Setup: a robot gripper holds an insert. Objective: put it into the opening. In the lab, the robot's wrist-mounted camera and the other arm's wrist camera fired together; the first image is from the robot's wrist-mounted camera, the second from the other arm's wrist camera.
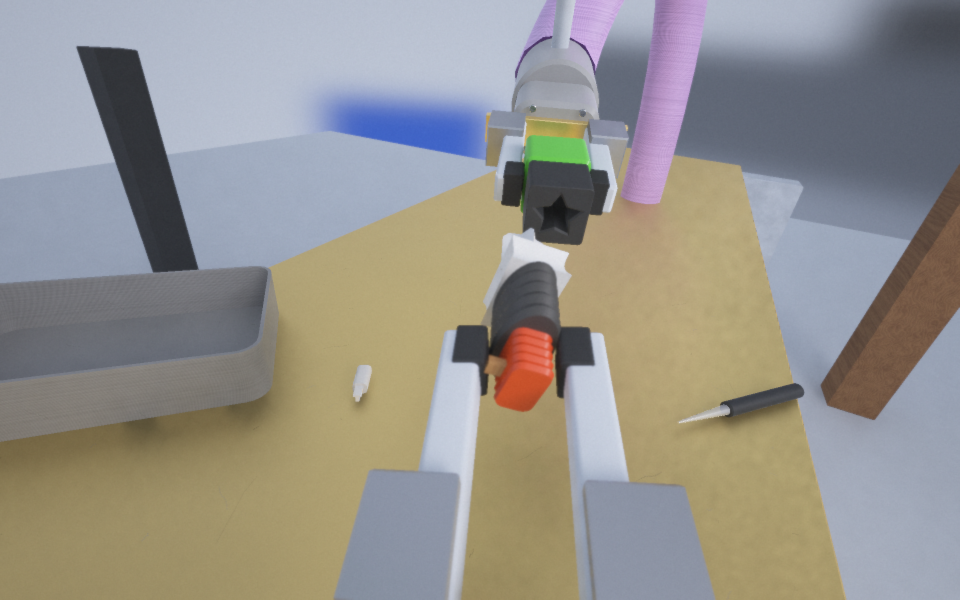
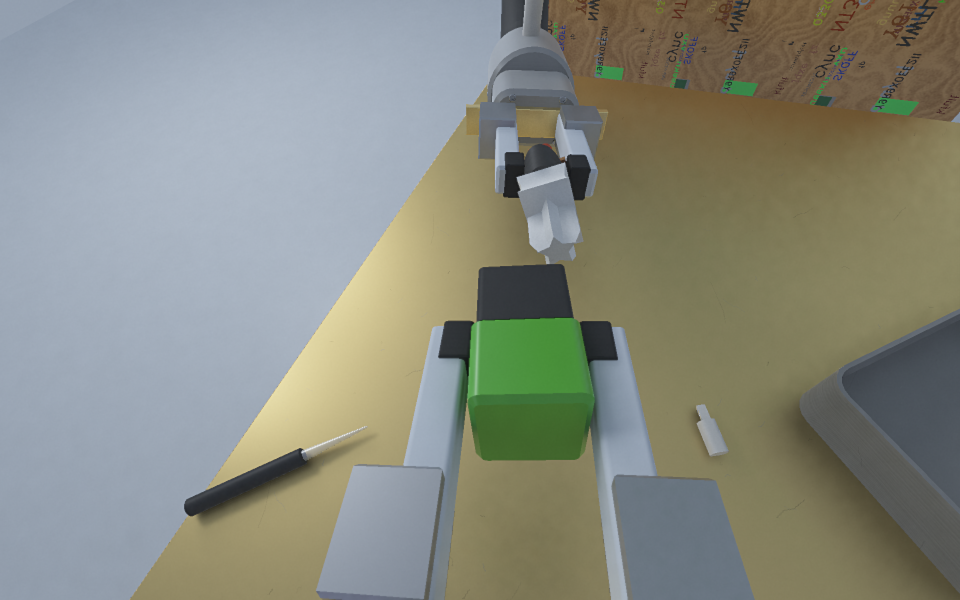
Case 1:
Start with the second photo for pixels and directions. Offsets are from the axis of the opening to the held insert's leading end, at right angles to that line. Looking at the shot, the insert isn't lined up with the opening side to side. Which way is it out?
Right
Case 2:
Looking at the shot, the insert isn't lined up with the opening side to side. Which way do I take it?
Left
